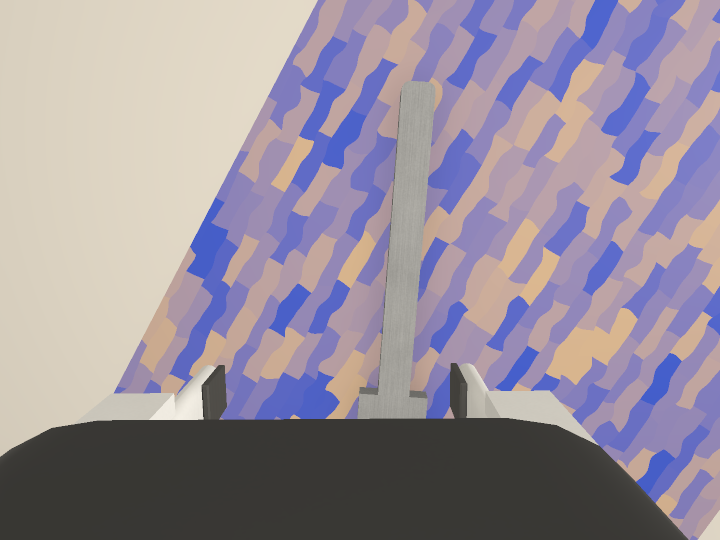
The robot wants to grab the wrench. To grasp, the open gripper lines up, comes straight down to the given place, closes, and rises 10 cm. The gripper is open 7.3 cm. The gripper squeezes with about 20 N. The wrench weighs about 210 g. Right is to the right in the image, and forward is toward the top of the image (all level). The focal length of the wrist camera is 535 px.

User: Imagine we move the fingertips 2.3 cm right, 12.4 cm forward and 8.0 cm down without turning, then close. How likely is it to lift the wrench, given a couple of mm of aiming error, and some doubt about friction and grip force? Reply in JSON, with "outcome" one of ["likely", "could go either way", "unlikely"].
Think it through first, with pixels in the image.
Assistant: Open fingertips: (314, 50) and (481, 47)
Their height above the table: 0.7 cm
Way in: clear.
Between the pads: nothing. They close 0.6 cm to the side of it.
Answer: {"outcome": "unlikely"}

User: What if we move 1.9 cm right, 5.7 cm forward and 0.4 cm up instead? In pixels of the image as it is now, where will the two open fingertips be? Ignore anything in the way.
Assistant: (279, 209) and (520, 207)

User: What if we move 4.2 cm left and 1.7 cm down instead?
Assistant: (120, 368) and (323, 366)
